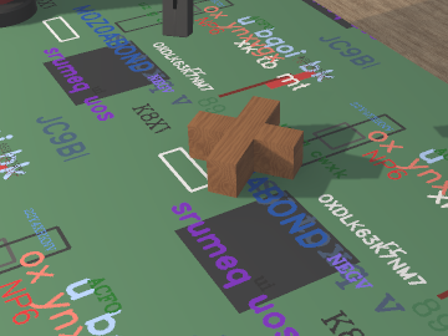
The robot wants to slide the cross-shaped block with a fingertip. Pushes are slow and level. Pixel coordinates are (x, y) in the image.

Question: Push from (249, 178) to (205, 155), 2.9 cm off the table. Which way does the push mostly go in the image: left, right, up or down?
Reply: left

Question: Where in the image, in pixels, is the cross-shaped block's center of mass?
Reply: (245, 144)

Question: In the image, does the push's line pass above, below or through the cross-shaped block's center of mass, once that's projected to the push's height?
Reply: Below it

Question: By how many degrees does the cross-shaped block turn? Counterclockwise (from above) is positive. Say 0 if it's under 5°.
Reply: -35
